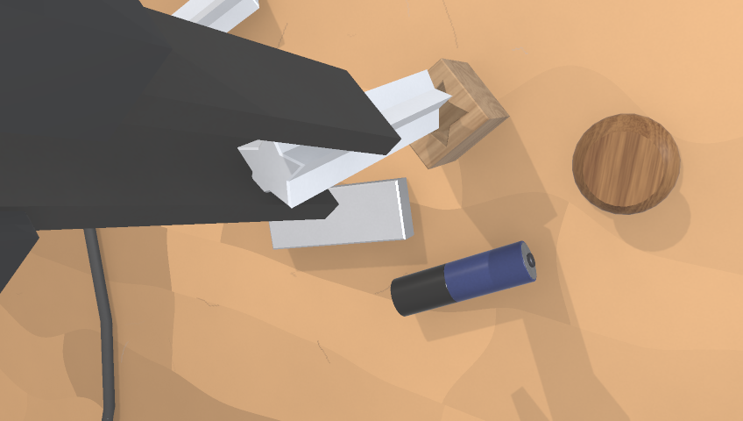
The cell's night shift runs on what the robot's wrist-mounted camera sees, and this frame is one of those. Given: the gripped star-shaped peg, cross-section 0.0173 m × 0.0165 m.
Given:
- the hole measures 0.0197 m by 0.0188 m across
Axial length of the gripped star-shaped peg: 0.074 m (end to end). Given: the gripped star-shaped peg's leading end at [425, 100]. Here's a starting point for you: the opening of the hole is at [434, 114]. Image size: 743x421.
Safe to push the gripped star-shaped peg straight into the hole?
No. Swing the gripped star-shaped peg's back end 10° toward the top of the picture and 8° to the near side, pivoting on its leading end. Turn it 5° clockwise, as seen from its back end. Move the gripped star-shaped peg 4.5 mm toward the bottom of the picture. Then slide it straight in.
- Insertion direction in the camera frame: [0.39, -0.16, 0.91]
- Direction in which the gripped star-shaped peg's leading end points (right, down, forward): [0.50, -0.33, 0.80]
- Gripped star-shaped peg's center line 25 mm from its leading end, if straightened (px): [394, 100]
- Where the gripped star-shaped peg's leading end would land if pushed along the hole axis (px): [434, 100]
